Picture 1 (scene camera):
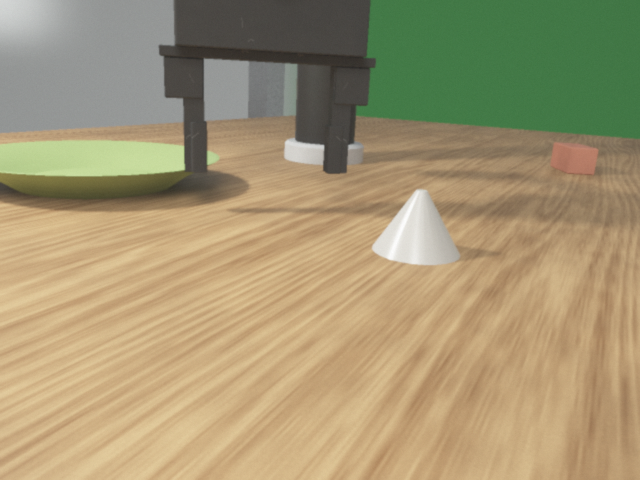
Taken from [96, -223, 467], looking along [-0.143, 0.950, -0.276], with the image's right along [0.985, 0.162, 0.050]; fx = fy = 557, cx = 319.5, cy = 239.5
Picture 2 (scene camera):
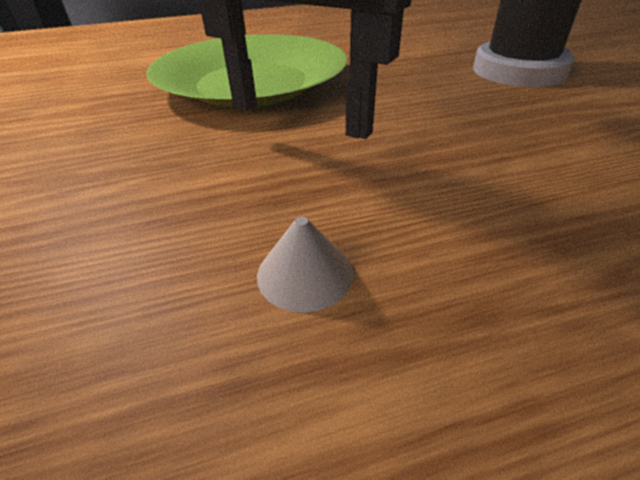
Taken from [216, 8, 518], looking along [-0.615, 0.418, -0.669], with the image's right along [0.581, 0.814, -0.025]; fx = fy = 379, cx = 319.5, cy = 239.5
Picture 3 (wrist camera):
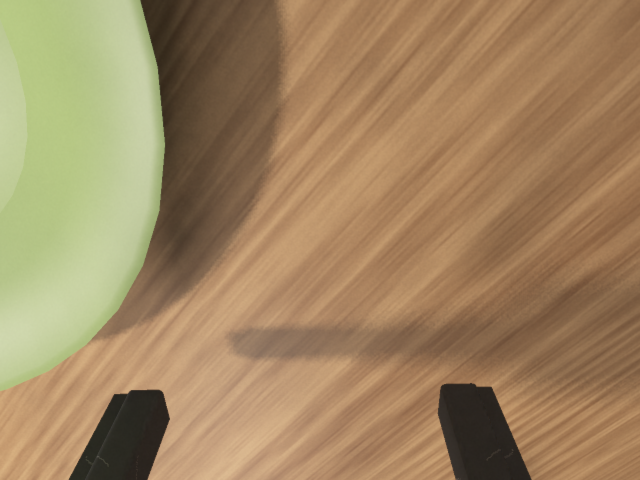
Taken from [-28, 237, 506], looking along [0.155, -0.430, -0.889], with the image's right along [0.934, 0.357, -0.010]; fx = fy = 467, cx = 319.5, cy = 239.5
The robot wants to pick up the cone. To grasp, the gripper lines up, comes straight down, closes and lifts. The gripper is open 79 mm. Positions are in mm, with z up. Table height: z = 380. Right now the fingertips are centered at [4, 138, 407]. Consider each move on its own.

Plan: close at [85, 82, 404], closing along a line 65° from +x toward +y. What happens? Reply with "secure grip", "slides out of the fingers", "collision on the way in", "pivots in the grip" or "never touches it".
never touches it

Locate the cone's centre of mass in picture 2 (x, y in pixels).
[304, 259]

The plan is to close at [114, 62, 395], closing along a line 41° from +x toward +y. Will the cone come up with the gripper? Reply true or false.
false

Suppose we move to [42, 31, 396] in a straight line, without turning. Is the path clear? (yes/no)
yes

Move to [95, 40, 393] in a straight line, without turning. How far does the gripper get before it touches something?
About 85 mm
